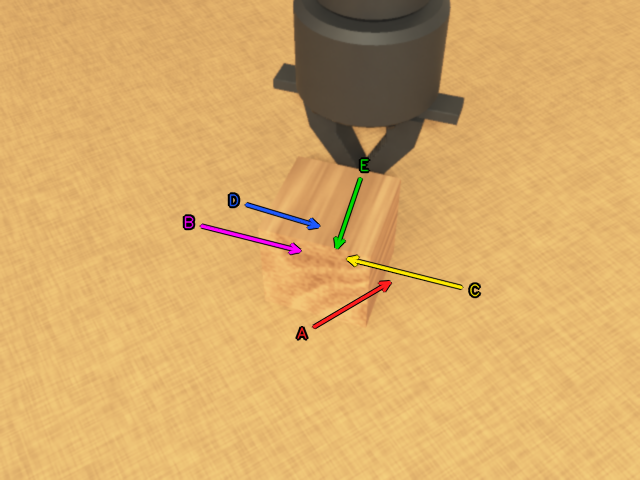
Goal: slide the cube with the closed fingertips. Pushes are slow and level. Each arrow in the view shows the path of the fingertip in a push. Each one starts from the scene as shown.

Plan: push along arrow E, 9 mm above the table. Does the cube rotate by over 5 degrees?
No.

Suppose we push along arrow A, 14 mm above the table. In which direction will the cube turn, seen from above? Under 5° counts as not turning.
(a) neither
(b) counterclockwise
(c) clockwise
b

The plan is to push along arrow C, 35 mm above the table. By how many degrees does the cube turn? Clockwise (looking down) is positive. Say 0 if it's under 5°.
21
